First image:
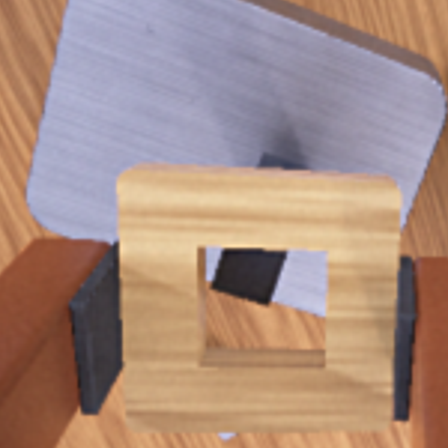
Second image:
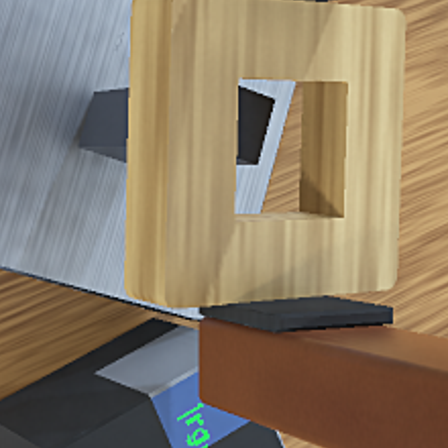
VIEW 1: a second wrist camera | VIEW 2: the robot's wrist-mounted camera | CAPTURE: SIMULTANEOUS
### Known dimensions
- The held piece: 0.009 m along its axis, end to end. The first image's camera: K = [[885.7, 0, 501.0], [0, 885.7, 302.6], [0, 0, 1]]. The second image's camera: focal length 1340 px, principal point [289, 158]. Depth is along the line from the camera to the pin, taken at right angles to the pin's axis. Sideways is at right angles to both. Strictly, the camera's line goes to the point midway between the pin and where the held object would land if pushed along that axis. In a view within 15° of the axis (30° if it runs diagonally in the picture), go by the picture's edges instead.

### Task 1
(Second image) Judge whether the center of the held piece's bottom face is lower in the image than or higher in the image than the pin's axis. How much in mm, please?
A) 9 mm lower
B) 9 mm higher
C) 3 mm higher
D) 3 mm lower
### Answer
D

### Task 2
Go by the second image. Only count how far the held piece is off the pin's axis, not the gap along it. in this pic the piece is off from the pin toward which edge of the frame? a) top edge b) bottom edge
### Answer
b

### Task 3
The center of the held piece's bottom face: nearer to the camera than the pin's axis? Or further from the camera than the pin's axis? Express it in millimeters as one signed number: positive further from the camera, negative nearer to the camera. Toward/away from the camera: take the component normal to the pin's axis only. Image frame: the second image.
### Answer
-1

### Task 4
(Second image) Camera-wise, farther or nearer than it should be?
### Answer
Nearer

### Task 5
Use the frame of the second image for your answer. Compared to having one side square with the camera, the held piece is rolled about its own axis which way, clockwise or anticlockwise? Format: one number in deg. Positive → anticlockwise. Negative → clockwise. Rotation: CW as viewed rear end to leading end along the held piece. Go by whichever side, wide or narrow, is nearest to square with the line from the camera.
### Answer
3.5

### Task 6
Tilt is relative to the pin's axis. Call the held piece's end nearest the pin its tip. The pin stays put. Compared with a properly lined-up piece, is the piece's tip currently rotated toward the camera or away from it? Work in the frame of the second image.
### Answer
The tip is rotated 10.0° toward the camera.

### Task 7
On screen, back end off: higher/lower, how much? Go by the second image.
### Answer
Lower, 3.5°

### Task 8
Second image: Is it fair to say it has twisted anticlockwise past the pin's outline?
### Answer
Yes

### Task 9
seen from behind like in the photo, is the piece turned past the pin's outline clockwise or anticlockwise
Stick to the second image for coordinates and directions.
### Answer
anticlockwise
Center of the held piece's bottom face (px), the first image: [266, 293]
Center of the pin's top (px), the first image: [248, 272]
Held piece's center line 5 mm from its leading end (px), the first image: [264, 301]
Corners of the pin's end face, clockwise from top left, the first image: [226, 236], [287, 255], [269, 307], [209, 289]
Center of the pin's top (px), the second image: [237, 121]
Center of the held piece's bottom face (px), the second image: [248, 146]
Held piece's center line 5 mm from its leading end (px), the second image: [272, 148]
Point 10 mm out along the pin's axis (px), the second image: [271, 119]
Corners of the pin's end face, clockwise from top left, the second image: [216, 76], [275, 99], [257, 165], [197, 144]
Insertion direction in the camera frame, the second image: [-0.48, 0.00, 0.88]
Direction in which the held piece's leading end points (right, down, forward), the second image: [-0.63, -0.05, 0.78]
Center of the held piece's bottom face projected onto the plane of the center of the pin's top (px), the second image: [231, 147]
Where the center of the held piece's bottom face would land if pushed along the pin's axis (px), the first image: [270, 278]

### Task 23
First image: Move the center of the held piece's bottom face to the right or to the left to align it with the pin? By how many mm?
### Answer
Left, 4 mm
